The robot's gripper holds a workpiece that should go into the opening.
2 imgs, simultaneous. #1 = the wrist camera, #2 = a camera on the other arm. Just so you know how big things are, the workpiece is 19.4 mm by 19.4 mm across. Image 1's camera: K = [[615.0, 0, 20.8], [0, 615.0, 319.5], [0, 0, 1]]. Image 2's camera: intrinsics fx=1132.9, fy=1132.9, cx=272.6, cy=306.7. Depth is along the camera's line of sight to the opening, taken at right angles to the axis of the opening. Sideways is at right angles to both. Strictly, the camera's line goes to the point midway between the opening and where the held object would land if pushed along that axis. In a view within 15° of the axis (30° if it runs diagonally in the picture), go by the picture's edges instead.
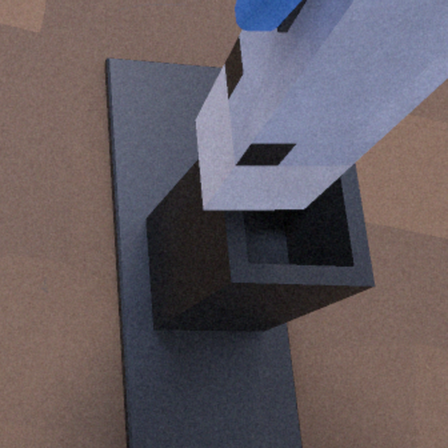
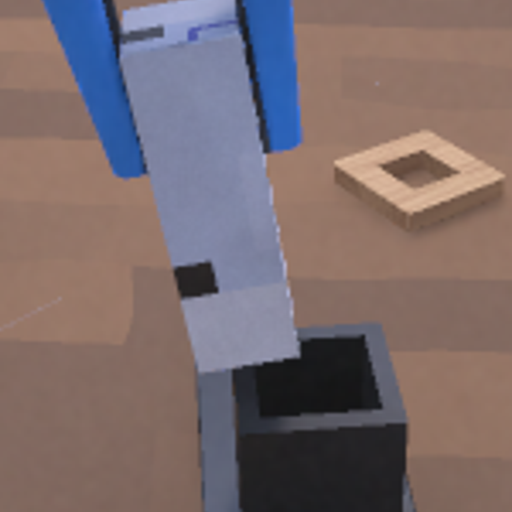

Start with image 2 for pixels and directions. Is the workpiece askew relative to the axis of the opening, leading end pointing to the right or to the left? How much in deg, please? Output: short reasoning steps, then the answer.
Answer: Leading end at (246, 335)
50 mm back along its center line: (197, 105)
If it were straight, that would be at (237, 101)
The difference has a component of 40.6 px to the left
At about 5.87 px/mm, that's 40.6 / 5.87 = 6.9 mm
Its tail end leans asin(6.9 / 50) = 8° that way, so its leading end points to the right
Answer: right, 8 deg
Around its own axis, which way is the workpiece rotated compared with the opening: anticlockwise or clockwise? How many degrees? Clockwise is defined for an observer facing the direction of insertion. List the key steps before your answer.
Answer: Across its leading end, its midline runs from (198, 344) to (295, 327)
Matched to the opening, that would run from (198, 344) to (295, 326)
So it's rolled about 1° clockwise
Answer: clockwise, 1 deg
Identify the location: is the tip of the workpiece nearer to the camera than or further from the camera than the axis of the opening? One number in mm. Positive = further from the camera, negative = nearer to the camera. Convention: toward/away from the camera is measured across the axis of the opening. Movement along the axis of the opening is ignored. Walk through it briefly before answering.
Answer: Image 2: leading end at (246, 335), opening at (314, 374)
Image 1: leading end at (247, 164), opening at (295, 211)
Let g be the gap along the axis, d the offset away from image 2's camera, and s the offset to the right in image 2
s ≈ -13.1 mm
In image 2 it looks 7.6 mm out along the axis: 0.77 g + 0.63 d + 0.02 s = 7.6
In image 1 it looks -12.8 mm across the axis (down is positive): -0.78 d + 0.63 s = -12.8
Solving: g = 5.4 mm, d = 5.8 mm
Answer: 5.8
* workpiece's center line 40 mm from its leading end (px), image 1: (359, 18)
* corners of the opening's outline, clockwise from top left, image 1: (236, 156), (338, 163), (354, 266), (248, 263)
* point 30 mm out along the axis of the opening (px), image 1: (404, 135)
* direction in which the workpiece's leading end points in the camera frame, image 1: [-0.01, 0.24, 0.97]
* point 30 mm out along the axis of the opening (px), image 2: (314, 244)
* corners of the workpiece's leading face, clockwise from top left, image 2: (197, 315), (291, 299), (300, 357), (199, 374)
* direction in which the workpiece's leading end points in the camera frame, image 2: [0.16, 0.80, 0.58]
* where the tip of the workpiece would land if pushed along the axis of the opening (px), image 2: (247, 357)
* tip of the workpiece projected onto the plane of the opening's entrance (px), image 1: (234, 177)
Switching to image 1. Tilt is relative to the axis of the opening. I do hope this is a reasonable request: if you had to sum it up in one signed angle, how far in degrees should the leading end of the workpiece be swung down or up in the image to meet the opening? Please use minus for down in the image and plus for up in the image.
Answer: +5°
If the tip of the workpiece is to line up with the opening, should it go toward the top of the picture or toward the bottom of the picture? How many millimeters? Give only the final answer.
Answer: down, 13.2 mm
